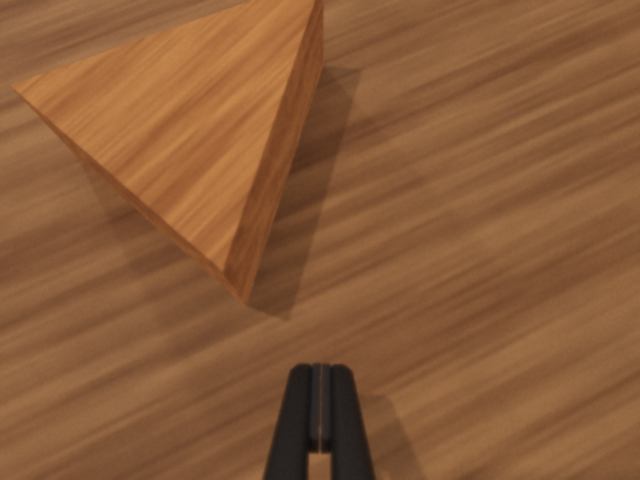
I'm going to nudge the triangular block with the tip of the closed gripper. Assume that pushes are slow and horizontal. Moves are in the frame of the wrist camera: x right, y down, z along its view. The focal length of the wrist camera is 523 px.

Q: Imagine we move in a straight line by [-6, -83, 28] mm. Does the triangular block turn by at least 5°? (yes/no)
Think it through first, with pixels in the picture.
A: The push goes from [321, 370] to [295, 3].
In the picture, it goes mostly up.
The center of mass is at [204, 139]. Projected to the push's height, it's at [192, 110].
The push's line passes right of the center of mass.
Pushing up, right of the center of mass, turns it counterclockwise.
Answer: yes

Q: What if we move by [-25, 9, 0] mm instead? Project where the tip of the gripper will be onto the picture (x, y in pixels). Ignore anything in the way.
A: [193, 418]

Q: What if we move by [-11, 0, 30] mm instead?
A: [278, 340]

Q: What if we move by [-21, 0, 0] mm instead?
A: [213, 370]
